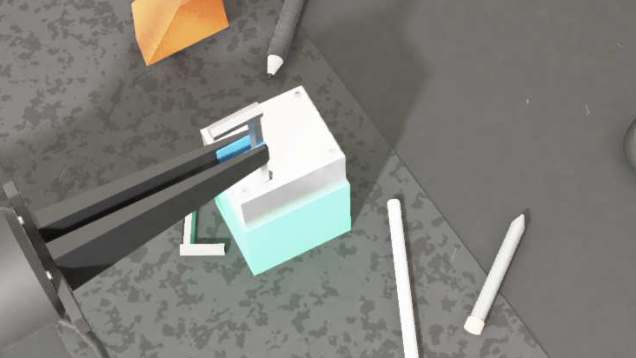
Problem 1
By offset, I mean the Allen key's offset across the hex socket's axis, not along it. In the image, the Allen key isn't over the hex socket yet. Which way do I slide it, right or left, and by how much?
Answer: Right, 2 mm
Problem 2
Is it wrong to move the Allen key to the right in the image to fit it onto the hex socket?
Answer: No
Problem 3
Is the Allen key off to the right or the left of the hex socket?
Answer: It's off to the left.
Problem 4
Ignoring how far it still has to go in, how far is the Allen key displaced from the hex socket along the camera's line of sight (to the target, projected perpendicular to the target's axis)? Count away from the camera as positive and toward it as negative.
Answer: -1 mm
